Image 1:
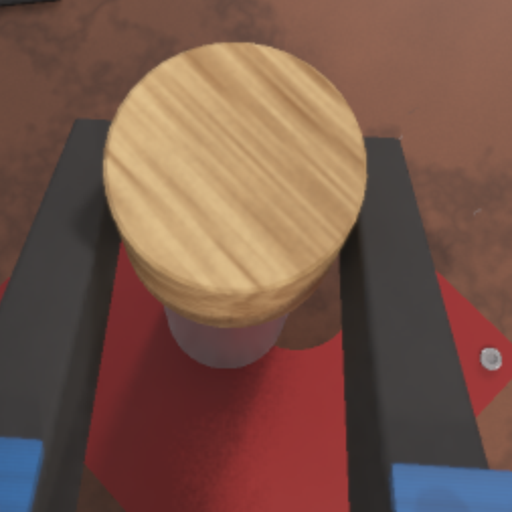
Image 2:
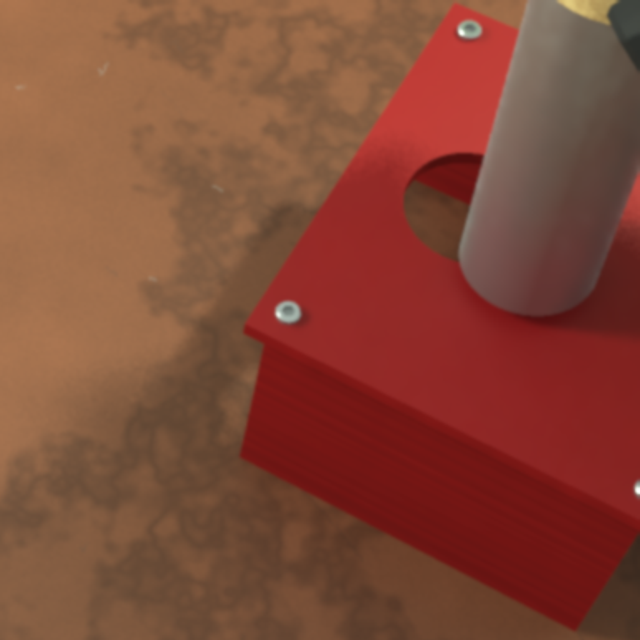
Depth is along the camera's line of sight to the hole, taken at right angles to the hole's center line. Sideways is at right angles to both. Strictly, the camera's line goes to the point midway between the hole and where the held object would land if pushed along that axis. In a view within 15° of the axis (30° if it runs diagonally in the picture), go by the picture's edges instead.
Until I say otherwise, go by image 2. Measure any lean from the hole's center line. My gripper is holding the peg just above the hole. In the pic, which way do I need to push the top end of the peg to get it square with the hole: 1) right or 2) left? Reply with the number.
1

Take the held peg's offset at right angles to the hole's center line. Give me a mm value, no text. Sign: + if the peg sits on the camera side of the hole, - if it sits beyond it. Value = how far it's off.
8.5

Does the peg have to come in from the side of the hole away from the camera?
No

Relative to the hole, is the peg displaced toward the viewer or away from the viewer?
Toward the viewer

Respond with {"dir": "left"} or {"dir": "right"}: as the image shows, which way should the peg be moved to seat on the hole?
{"dir": "left"}

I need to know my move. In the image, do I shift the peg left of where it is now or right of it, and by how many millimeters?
Left of it, 12.1 mm

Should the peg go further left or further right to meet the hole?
left
